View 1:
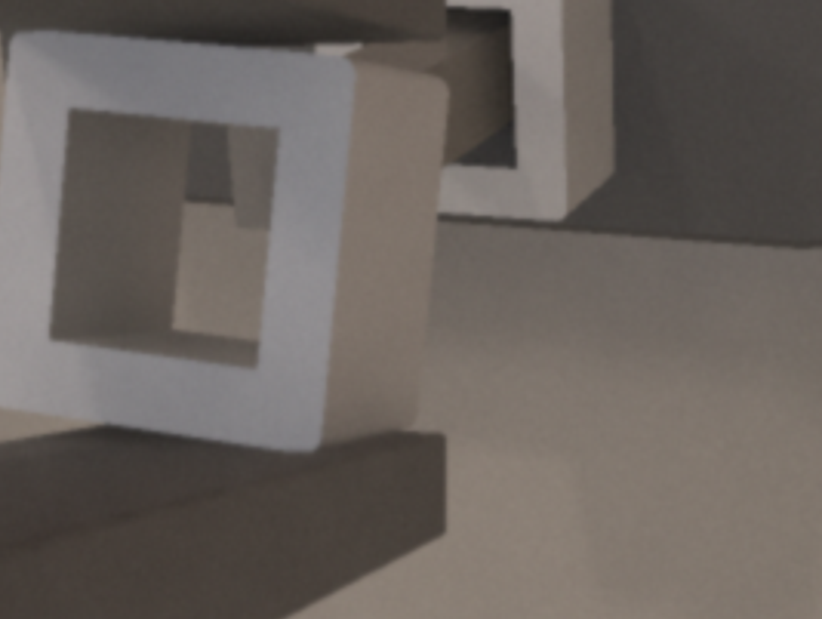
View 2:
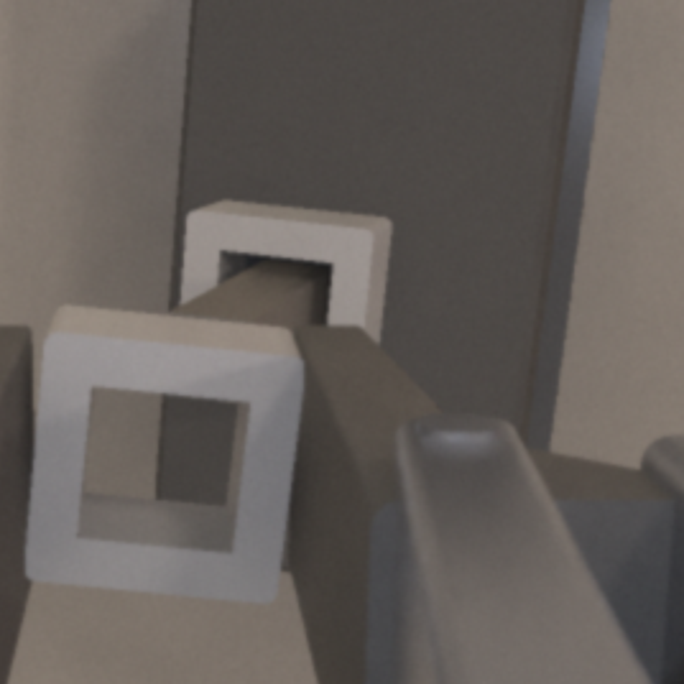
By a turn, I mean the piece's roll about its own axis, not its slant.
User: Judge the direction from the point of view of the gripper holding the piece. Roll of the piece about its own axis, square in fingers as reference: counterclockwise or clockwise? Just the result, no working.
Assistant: clockwise

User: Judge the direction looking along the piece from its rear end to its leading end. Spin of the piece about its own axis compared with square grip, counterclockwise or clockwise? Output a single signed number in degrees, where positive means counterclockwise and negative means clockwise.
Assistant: -6
